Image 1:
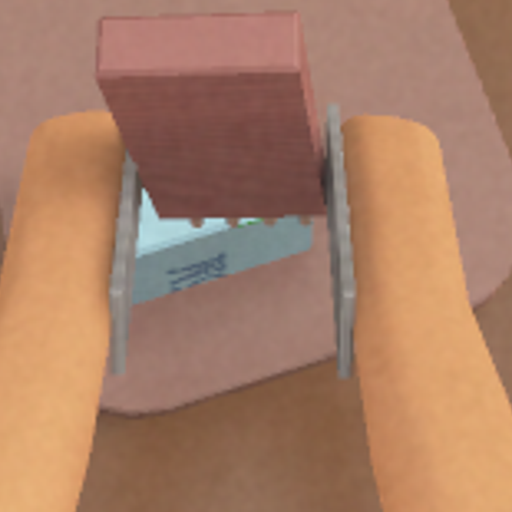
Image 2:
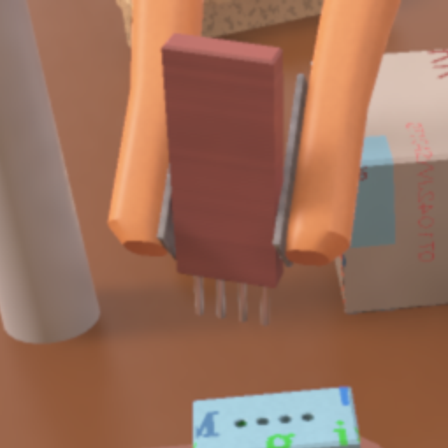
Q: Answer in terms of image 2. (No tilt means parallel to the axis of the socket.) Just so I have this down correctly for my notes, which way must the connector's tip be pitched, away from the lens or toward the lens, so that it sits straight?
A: Toward
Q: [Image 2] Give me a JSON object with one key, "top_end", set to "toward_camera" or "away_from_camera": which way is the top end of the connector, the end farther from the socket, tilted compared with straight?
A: {"top_end": "toward_camera"}
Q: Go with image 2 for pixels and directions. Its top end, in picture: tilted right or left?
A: right
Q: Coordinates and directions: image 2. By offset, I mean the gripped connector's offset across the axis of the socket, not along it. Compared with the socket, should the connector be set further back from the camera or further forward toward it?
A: Further forward
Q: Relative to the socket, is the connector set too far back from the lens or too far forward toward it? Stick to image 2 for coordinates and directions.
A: Too far back from the lens, 8.2 mm.
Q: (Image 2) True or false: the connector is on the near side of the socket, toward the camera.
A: False
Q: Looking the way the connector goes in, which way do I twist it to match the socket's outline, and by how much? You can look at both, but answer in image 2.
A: Counterclockwise, 18°
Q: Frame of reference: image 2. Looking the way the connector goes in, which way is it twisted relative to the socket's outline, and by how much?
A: Clockwise, 18°
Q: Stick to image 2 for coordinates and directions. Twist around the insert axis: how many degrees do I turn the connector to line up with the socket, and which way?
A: 18°, counterclockwise
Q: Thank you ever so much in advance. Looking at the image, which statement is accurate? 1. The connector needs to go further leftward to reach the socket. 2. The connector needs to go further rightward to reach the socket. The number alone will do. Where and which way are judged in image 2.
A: 2
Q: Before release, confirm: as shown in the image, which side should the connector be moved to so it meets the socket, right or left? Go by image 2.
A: Right
